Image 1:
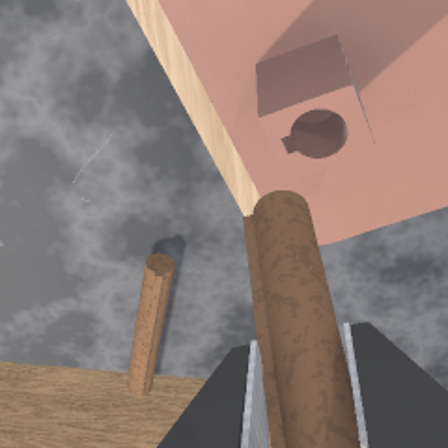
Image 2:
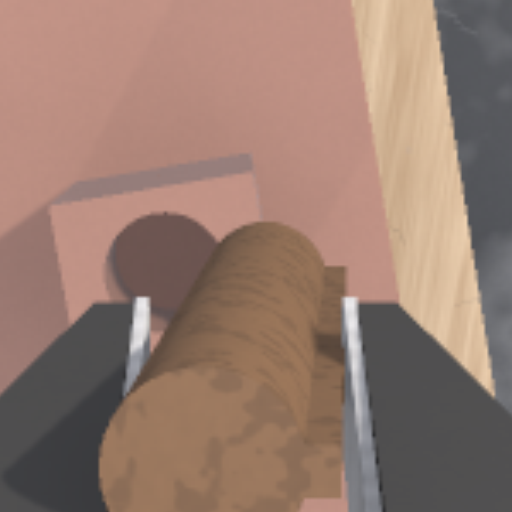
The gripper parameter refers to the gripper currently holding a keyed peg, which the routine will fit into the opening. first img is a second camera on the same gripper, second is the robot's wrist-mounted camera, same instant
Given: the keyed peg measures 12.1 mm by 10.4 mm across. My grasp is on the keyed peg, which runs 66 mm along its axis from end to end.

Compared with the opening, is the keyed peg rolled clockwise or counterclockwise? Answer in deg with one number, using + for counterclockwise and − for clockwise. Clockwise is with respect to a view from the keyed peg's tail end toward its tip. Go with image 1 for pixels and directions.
-10
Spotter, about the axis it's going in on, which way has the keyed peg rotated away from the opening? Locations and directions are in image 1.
Clockwise
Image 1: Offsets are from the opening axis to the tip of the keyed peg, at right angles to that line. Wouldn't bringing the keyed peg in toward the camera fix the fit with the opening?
Yes
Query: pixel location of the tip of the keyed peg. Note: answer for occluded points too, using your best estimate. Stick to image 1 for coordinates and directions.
[281, 213]
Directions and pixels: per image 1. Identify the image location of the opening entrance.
[319, 134]
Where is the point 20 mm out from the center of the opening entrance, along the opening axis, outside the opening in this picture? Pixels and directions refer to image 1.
[329, 187]
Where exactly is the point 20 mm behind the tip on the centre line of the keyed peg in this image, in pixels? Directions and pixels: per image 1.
[294, 284]
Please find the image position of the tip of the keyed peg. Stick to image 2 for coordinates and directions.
[265, 282]
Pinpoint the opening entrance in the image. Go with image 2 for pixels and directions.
[165, 273]
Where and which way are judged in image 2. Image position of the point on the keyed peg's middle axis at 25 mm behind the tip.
[249, 331]
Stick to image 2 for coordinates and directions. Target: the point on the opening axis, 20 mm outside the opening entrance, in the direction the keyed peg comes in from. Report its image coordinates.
[155, 303]
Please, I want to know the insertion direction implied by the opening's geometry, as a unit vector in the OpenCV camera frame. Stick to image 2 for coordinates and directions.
[0.00, -0.11, 0.99]
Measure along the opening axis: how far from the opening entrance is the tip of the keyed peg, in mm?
22.0 mm
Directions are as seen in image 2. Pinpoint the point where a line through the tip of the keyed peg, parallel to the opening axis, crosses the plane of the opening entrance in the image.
[263, 250]
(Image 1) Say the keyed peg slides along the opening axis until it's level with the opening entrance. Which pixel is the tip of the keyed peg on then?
[275, 152]
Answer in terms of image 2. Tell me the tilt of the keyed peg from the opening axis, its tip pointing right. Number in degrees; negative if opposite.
3
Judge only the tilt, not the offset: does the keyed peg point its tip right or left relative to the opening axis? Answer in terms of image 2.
Right
